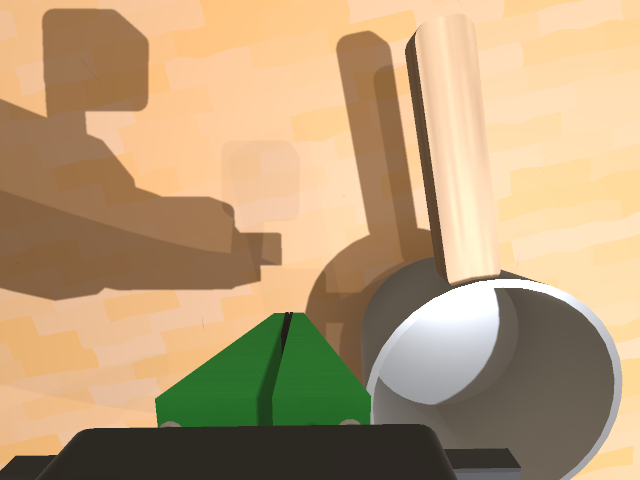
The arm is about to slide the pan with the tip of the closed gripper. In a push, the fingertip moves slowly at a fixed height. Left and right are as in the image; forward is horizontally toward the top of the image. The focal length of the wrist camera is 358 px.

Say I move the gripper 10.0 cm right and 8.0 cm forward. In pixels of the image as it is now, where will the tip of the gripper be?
(546, 130)

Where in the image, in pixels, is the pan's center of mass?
(456, 345)

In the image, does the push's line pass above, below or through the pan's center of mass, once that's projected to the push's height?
Above it

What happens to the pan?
It slides, and turns clockwise by about 25° (seen from above).
